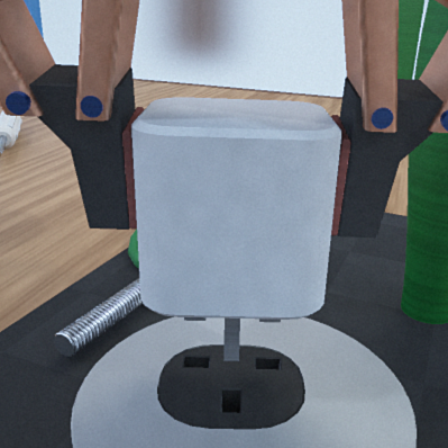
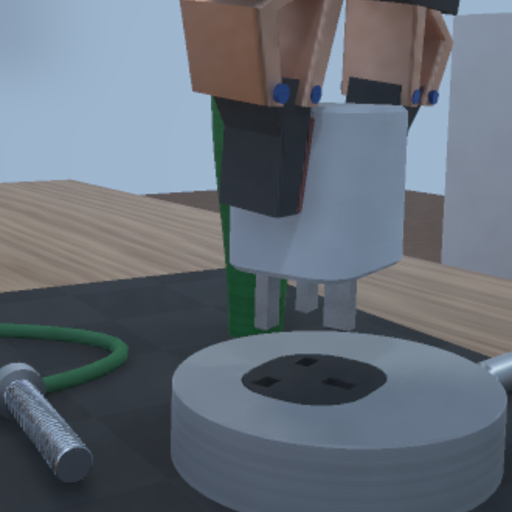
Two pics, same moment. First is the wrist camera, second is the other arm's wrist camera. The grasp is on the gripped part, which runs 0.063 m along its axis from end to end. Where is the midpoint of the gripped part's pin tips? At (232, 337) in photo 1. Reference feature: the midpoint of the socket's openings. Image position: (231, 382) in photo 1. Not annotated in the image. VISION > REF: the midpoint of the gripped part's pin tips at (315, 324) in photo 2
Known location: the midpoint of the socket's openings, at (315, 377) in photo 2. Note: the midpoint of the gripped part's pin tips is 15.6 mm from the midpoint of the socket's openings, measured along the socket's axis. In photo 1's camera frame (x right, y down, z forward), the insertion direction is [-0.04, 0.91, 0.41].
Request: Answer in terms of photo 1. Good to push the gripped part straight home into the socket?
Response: Yes. It's lined up and straight, so push it straight in.
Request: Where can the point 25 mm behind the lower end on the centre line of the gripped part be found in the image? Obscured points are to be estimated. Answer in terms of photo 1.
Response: (234, 256)
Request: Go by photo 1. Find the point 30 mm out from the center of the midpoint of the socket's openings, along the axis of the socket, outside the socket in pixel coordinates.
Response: (234, 292)
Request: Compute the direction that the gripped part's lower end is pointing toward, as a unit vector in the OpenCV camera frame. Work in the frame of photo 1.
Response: [-0.04, 0.91, 0.41]
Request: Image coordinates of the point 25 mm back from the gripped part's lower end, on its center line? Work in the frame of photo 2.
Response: (318, 237)
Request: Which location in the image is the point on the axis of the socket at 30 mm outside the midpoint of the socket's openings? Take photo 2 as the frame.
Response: (319, 274)
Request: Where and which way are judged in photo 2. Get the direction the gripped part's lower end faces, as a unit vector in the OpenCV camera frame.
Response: [-0.03, 1.00, 0.09]
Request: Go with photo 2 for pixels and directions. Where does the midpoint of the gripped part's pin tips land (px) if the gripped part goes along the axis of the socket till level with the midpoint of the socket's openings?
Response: (313, 377)
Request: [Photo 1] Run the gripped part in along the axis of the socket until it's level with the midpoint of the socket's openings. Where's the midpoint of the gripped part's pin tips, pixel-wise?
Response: (230, 381)
